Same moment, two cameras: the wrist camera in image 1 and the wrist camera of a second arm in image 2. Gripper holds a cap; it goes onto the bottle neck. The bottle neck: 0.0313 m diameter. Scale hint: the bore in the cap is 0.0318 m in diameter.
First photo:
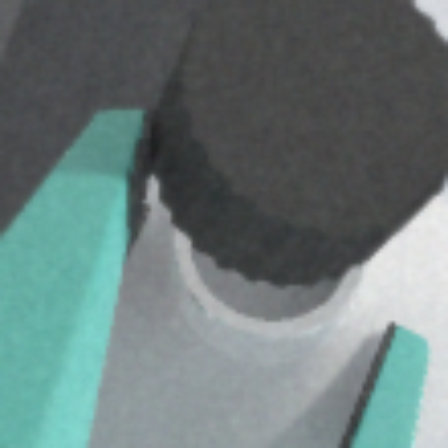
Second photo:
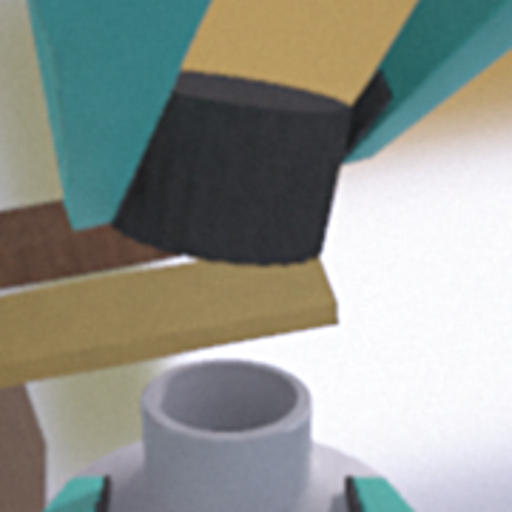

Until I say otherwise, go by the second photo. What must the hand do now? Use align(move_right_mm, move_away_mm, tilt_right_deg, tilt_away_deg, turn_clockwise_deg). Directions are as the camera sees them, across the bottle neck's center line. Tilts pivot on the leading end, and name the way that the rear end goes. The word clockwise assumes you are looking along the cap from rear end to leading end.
align(1.6, -1.6, -9, -4, 0)

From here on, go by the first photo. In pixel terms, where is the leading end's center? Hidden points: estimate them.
(279, 154)

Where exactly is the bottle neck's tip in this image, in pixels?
(271, 238)

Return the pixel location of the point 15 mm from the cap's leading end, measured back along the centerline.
(308, 113)

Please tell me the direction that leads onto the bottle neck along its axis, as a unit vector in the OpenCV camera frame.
[-0.02, 0.51, 0.86]

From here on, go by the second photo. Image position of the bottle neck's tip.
(227, 395)

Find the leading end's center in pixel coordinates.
(216, 230)

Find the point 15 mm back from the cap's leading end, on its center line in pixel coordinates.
(230, 141)

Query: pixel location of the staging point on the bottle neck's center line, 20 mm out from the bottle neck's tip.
(226, 293)

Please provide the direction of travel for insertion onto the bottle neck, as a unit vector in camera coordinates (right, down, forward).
[0.02, 0.90, 0.44]

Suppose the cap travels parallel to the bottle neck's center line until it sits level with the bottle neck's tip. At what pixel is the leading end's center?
(218, 390)

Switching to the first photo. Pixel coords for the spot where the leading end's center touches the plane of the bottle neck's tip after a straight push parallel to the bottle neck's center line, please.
(265, 224)

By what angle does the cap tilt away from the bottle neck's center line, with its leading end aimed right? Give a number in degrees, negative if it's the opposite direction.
-10

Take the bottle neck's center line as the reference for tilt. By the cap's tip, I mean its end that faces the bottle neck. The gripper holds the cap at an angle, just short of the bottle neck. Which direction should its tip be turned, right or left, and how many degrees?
Right, 10 degrees
